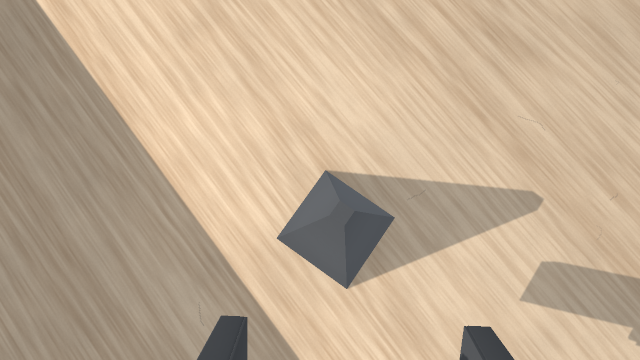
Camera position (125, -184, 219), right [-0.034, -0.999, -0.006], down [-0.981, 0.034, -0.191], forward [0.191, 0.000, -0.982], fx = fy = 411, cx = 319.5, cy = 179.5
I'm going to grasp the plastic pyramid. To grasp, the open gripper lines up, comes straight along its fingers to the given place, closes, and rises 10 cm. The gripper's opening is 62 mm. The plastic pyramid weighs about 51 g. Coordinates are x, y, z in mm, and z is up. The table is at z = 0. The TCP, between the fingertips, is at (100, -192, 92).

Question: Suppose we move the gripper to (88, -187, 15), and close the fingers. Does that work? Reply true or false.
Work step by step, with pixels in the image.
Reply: Open fingertips: (265, 336) and (397, 342)
Their height above the table: 15 mm
Way in: clear.
Between the pads: nothing. They close 29 mm to the side of it.
Answer: false

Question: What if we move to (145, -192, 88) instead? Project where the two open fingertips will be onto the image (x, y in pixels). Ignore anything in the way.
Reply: (249, 193) and (442, 200)

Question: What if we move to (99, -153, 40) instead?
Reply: (174, 323) and (323, 329)
